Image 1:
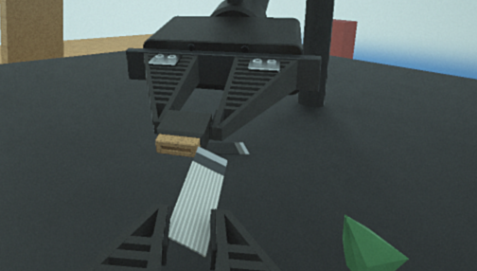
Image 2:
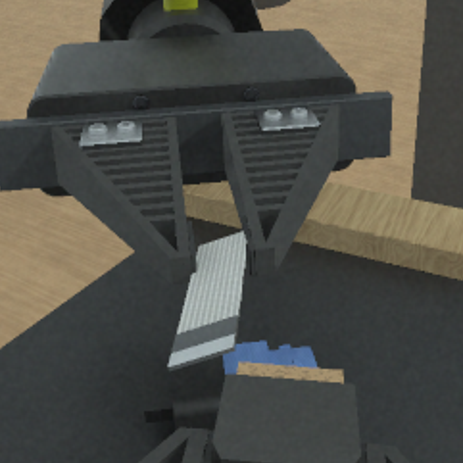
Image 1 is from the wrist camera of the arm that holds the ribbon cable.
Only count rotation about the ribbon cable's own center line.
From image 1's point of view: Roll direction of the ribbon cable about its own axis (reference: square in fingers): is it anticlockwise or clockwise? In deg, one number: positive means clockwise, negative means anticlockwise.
19
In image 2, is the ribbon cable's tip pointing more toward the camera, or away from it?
toward
